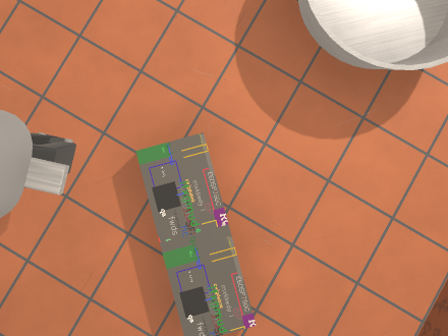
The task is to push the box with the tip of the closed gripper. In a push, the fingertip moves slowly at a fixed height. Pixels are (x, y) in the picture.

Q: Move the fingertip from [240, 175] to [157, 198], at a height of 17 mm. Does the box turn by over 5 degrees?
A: Yes.

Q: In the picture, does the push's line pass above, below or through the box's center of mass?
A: Above it

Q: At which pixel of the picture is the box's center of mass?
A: [195, 233]

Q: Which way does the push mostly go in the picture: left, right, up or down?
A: left
